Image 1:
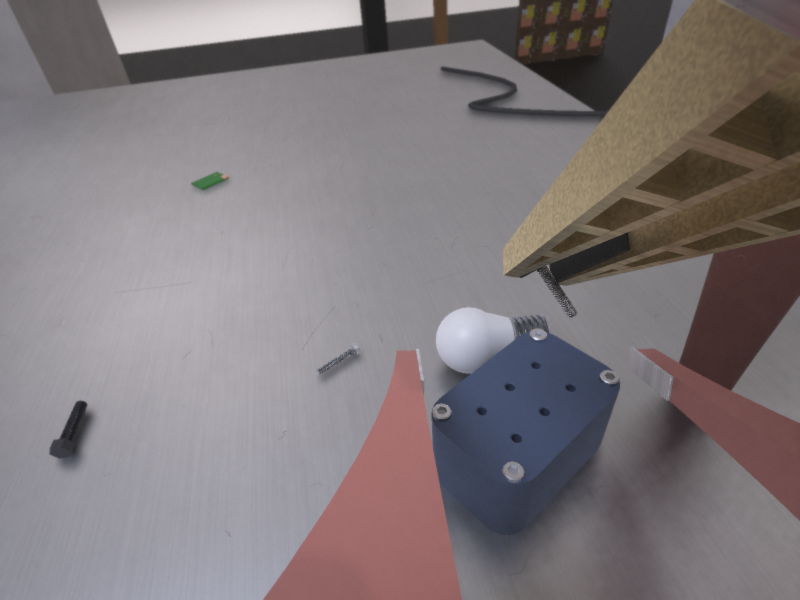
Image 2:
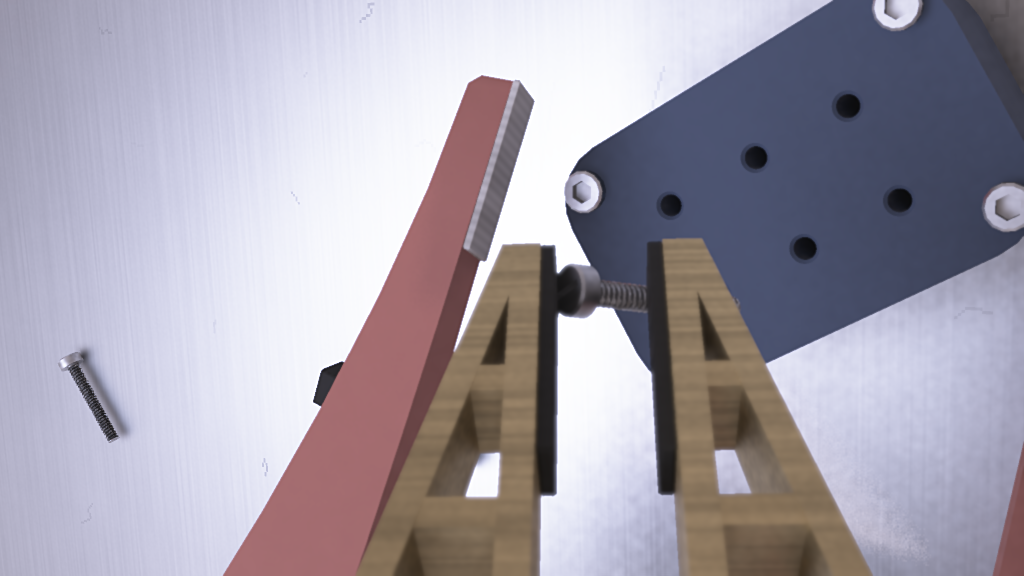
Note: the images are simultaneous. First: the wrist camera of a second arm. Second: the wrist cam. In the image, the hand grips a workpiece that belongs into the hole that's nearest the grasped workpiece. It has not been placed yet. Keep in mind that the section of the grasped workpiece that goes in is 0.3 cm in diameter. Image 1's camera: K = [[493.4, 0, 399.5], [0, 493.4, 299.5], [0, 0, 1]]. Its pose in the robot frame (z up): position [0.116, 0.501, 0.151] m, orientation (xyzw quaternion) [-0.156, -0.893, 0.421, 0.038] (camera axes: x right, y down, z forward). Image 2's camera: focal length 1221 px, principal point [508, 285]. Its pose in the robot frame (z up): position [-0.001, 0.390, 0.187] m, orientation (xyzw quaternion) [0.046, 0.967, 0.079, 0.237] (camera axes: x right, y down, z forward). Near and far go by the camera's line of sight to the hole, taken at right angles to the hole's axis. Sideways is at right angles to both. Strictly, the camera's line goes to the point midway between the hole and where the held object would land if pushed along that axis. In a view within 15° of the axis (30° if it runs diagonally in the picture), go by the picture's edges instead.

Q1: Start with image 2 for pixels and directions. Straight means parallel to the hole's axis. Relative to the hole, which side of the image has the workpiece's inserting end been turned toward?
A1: Right
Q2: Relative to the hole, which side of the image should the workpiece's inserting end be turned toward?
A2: Left
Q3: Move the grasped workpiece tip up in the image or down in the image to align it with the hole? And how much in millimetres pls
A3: 0.2 mm up
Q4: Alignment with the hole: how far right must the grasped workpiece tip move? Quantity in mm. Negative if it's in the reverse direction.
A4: -2.4
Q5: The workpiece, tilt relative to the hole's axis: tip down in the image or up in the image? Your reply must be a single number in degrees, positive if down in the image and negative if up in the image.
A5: 12
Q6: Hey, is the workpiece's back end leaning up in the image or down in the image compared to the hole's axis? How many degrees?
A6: 12 degrees up
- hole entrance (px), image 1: [545, 411]
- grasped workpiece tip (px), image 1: [572, 314]
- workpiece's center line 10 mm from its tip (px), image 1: [556, 290]
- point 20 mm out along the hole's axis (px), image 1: [553, 372]
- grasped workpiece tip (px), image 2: [732, 309]
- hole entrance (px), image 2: [804, 248]
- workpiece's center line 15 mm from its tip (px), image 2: [629, 297]
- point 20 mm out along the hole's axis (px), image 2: [768, 271]
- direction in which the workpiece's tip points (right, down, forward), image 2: [0.84, 0.10, 0.54]
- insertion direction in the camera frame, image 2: [0.45, -0.17, 0.88]
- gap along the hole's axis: 44.3 mm
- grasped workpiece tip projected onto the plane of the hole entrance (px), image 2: [820, 251]
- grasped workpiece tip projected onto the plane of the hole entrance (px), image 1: [552, 410]
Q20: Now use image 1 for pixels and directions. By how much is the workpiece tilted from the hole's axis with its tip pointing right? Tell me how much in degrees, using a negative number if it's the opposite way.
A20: 33
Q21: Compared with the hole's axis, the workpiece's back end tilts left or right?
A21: left
